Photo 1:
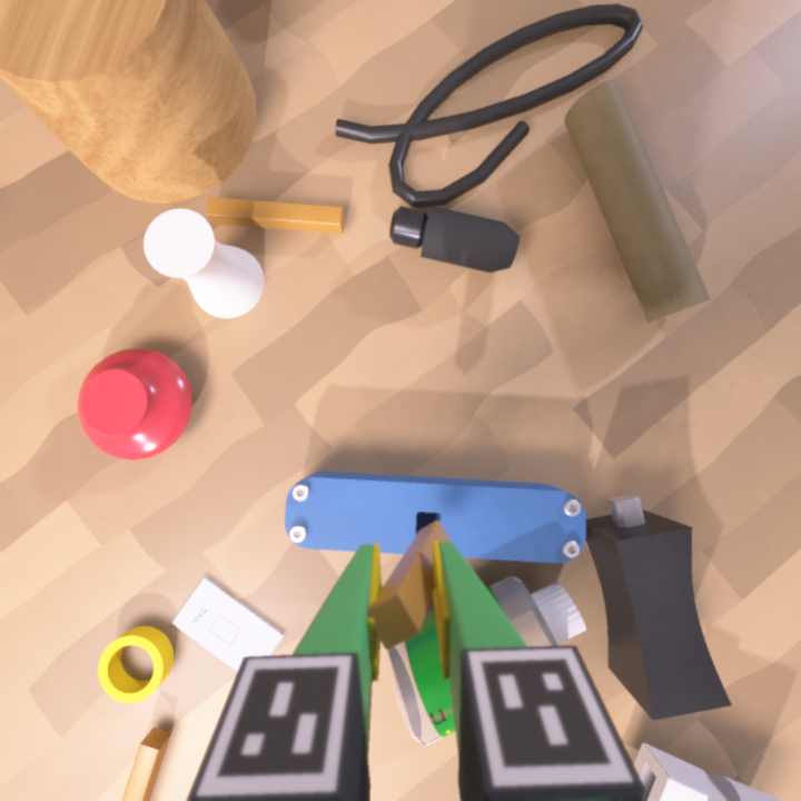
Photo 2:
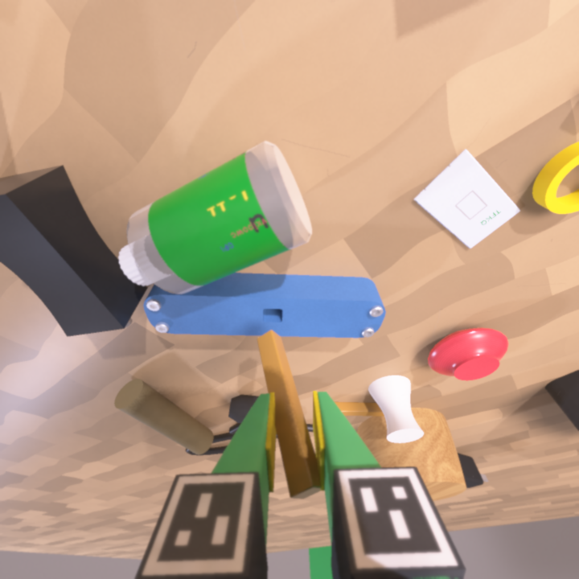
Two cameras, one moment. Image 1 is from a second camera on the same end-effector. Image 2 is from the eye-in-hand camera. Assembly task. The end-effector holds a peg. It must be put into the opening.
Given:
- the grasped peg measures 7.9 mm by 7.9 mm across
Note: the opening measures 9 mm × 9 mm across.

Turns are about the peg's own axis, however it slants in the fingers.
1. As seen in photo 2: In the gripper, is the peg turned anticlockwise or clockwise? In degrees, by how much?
31 degrees anticlockwise

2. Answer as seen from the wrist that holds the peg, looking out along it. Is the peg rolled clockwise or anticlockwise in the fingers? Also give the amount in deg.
31 degrees anticlockwise

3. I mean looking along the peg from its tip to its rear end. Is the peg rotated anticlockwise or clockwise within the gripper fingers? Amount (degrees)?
31 degrees clockwise

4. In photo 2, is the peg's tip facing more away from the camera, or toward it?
away
